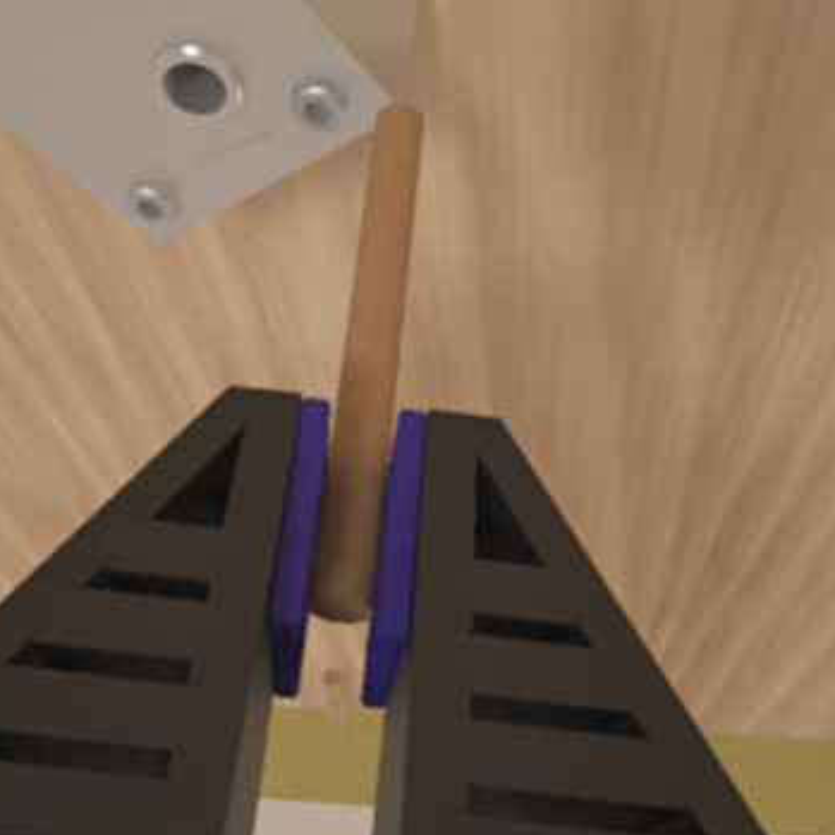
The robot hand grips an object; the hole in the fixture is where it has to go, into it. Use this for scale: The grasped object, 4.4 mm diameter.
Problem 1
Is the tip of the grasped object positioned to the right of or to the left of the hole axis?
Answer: right

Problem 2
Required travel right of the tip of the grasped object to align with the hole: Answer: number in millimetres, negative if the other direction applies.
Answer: -18

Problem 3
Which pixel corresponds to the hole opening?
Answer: (195, 89)

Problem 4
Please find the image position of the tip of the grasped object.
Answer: (399, 122)

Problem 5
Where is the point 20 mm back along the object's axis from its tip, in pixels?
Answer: (378, 297)

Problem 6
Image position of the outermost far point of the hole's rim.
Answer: (193, 114)

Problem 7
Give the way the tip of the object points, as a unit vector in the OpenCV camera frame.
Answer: [0.10, -0.86, 0.51]

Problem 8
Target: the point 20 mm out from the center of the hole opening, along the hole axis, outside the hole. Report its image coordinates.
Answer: (148, 258)

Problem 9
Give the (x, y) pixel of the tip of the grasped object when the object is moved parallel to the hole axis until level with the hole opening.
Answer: (401, 110)
